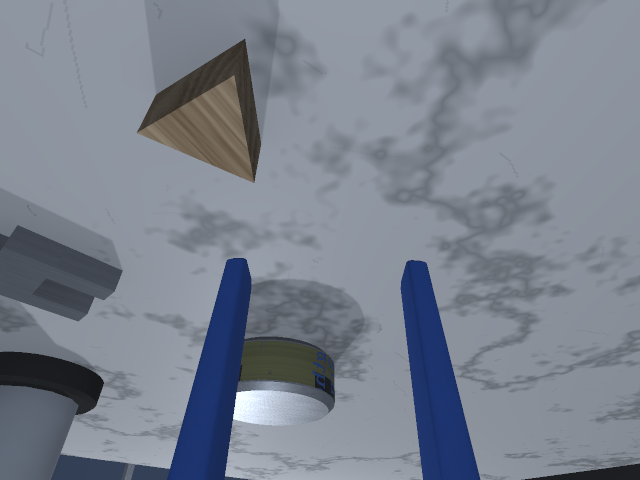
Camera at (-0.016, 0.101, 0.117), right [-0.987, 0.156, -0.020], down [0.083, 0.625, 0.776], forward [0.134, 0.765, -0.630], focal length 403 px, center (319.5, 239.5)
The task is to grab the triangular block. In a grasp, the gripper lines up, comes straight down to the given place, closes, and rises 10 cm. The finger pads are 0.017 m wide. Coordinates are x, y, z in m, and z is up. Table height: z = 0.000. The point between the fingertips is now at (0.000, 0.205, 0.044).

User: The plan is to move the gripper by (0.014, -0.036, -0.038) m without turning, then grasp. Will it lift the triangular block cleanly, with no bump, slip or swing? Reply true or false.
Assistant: false

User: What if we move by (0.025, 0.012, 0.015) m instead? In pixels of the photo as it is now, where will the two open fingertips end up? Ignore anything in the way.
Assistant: (181, 334) and (330, 337)

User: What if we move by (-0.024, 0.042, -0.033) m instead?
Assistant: (339, 259) and (450, 260)

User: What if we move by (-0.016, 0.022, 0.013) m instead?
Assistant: (309, 336) and (457, 338)

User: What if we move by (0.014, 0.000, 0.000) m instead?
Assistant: (208, 273) and (360, 275)

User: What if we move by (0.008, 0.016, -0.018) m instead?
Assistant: (246, 257) and (375, 259)

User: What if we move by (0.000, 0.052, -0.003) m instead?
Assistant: (286, 334) and (402, 336)
